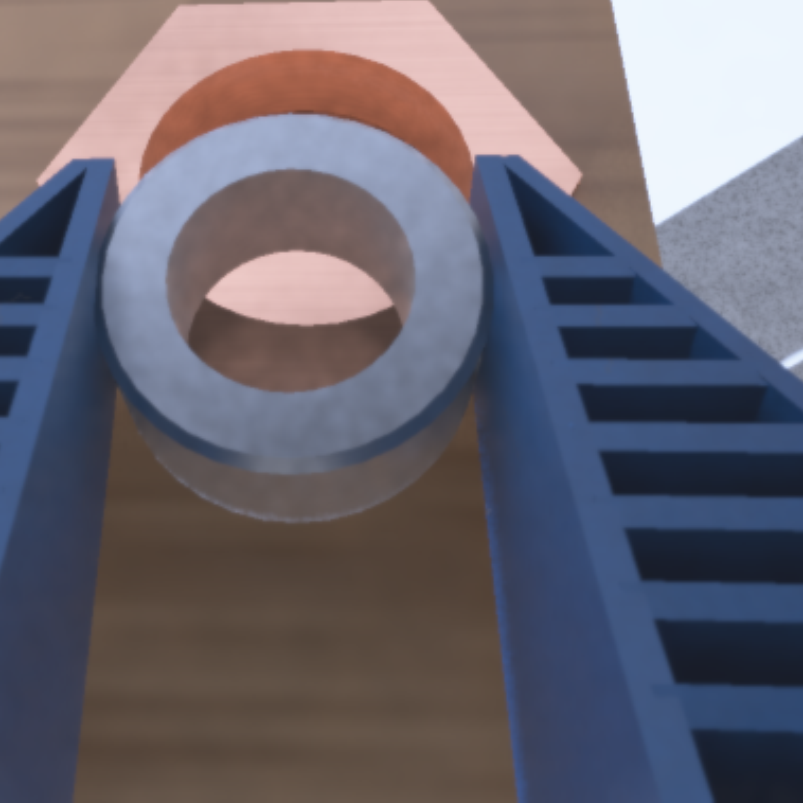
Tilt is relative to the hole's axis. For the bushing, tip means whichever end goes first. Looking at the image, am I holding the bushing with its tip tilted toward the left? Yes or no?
No
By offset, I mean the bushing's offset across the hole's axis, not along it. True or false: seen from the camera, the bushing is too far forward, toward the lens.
True
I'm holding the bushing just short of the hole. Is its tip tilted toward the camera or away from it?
Away from the camera.
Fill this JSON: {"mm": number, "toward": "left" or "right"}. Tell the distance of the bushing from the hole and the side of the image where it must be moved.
{"mm": 1, "toward": "right"}
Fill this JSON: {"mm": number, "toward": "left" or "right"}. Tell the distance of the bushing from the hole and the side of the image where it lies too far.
{"mm": 1, "toward": "left"}
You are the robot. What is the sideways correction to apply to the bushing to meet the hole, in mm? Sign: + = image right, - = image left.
+1 mm
